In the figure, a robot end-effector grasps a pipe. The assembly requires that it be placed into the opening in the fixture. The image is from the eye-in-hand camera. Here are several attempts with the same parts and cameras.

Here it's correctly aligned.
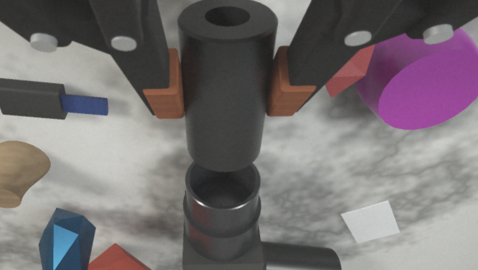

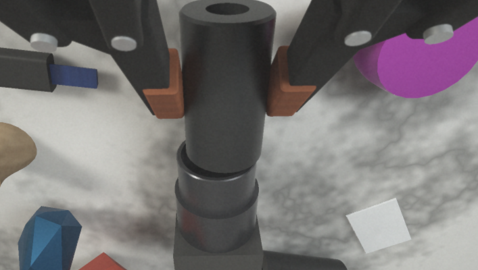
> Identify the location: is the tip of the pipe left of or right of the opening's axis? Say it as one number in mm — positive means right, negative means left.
2.7
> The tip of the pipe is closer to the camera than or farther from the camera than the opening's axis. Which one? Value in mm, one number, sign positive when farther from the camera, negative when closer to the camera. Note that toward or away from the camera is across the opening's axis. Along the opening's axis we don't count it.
-4.9
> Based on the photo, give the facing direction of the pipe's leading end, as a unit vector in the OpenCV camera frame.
[0.01, 0.82, 0.57]

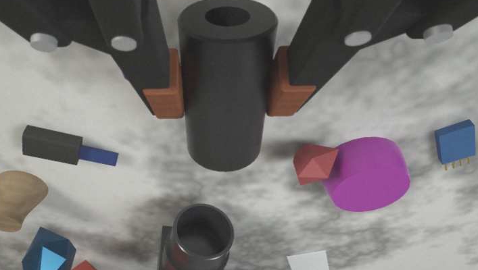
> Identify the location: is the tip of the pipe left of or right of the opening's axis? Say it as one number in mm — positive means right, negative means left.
-4.5
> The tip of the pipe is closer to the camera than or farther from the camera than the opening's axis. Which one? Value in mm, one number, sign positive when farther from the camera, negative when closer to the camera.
-1.8
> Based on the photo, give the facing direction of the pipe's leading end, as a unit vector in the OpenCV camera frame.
[0.02, 0.72, 0.69]

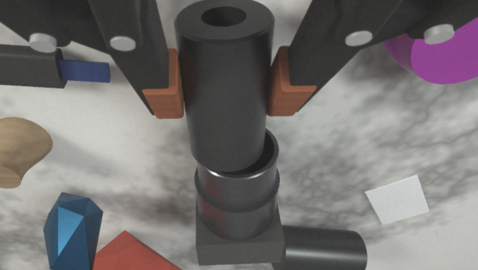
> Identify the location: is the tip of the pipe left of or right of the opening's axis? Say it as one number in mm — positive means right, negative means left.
-4.0
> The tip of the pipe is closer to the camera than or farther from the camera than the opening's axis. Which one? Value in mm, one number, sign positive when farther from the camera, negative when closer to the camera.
-0.5
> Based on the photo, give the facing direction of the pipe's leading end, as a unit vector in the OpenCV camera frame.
[0.06, 0.72, 0.69]

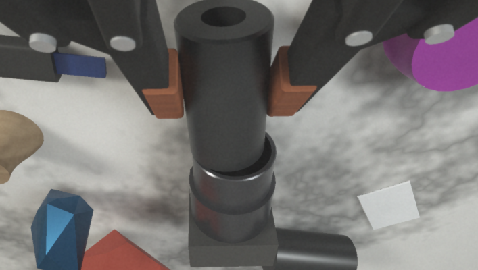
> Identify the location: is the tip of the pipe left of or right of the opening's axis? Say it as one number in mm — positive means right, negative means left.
-2.8
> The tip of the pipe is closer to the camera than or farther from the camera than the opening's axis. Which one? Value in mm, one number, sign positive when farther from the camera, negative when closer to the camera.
1.1
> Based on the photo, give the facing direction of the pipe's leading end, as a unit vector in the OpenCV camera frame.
[0.06, 0.72, 0.69]
